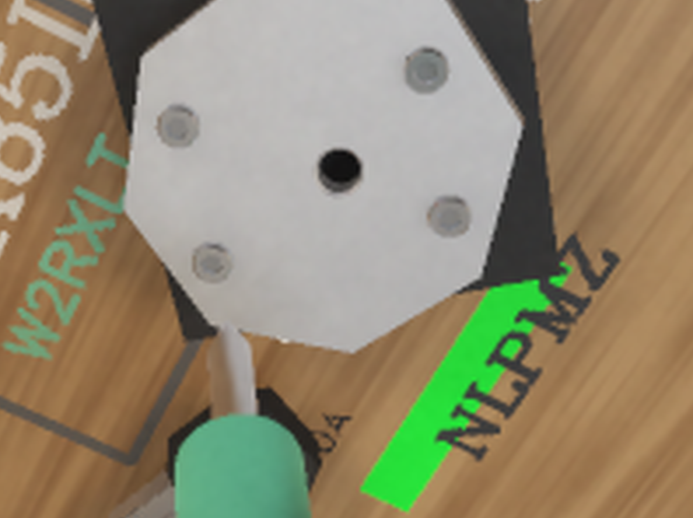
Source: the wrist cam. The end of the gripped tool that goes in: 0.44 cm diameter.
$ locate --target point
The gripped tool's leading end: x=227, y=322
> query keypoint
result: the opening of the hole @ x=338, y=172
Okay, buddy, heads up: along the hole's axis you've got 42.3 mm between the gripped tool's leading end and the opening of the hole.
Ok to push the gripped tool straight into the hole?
No. Swing the gripped tool's back end 11° left, pivoting on its tip. Shift the gripped tool 7.4 mm right and 3.6 mm closer to the camera. Then guide it straight in.
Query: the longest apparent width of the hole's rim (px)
44
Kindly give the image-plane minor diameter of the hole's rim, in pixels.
42
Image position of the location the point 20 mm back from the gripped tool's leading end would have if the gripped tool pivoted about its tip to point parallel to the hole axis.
x=196, y=411
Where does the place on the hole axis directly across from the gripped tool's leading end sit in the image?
x=303, y=311
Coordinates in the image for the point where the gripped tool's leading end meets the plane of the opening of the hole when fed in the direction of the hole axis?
x=275, y=183
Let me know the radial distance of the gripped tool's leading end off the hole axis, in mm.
8.2
